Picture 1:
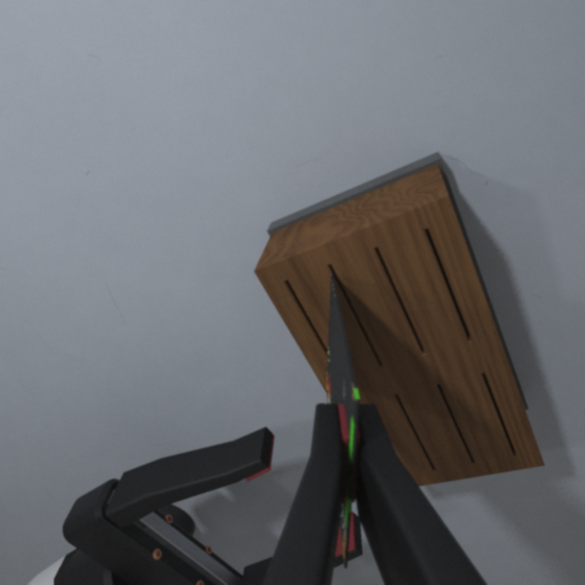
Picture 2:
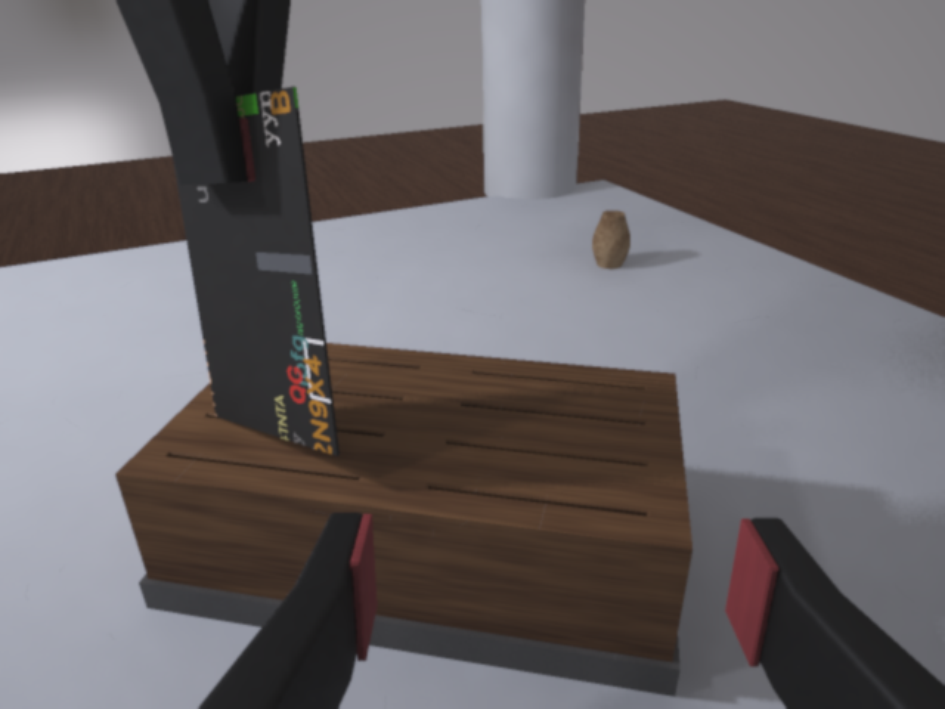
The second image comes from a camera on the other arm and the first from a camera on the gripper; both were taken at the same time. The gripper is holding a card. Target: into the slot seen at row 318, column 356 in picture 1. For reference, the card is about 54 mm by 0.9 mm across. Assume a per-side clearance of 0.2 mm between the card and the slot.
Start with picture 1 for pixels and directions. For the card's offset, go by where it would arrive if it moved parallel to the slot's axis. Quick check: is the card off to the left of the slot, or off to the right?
It's off to the left.
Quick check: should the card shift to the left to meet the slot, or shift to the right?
It should shift to the right.
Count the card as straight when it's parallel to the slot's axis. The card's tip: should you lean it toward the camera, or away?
toward
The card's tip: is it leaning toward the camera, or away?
away
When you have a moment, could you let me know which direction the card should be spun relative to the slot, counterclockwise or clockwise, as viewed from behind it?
Counterclockwise
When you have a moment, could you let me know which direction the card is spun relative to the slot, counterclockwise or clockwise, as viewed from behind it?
Clockwise
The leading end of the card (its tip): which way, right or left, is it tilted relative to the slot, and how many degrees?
Left, 8°
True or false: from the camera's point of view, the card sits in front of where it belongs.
False
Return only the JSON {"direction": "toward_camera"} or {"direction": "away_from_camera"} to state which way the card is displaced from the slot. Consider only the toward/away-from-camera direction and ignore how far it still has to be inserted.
{"direction": "away_from_camera"}
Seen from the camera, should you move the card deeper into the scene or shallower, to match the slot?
Shallower
